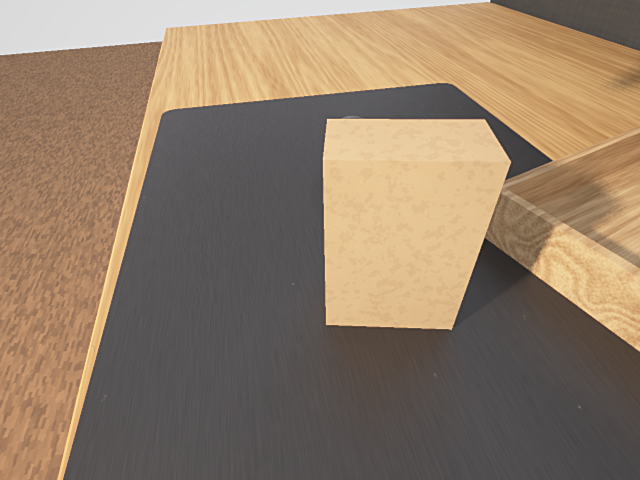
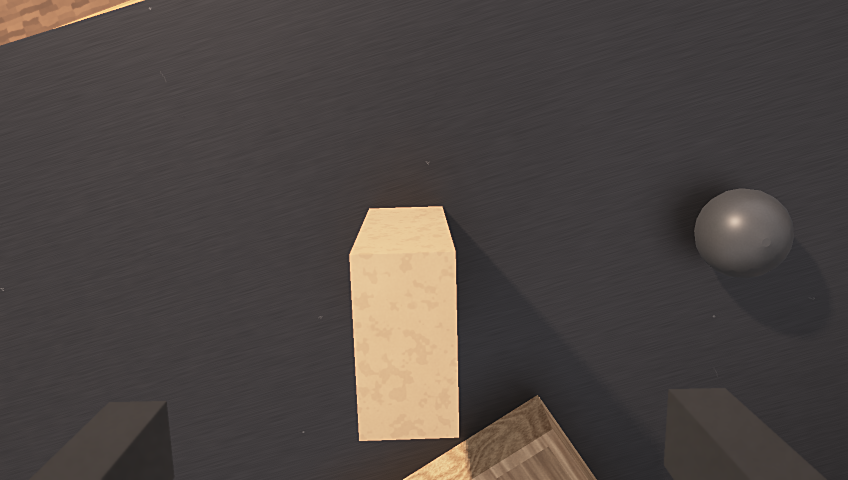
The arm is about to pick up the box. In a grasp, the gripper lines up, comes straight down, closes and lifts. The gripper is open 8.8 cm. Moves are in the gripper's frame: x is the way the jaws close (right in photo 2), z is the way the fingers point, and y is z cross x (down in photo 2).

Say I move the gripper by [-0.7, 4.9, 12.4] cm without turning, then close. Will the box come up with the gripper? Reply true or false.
true

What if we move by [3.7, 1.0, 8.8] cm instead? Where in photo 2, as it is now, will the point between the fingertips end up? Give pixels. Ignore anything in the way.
[535, 320]

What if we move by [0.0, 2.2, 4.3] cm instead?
[419, 429]

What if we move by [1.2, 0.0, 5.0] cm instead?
[466, 334]

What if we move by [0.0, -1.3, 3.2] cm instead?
[416, 305]

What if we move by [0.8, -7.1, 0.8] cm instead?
[459, 21]
